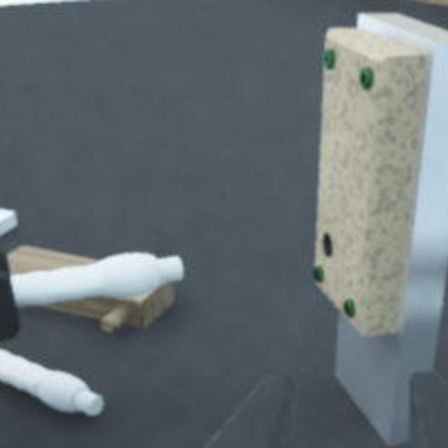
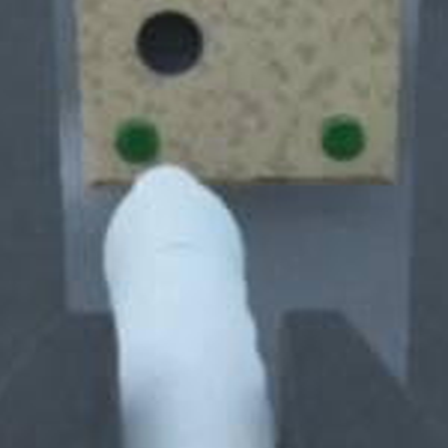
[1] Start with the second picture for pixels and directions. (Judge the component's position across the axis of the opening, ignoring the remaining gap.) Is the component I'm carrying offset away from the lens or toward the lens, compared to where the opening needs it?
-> It's offset away from the lens.
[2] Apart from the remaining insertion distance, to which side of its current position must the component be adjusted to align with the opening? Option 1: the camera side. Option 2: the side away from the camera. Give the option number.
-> 1
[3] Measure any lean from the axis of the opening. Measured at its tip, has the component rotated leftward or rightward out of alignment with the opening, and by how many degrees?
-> Leftward, 3°
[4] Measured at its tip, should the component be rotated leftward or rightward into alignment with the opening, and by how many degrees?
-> Rightward, 3°
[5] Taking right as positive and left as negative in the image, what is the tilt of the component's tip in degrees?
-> -3°
